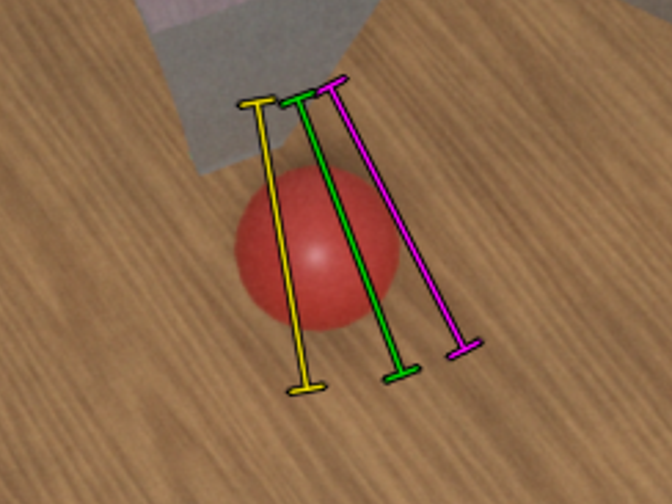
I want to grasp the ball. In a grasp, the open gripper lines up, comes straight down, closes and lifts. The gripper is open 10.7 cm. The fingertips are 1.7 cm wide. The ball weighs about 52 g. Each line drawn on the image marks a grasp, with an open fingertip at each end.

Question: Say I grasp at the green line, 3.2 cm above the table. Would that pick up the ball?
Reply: Yes
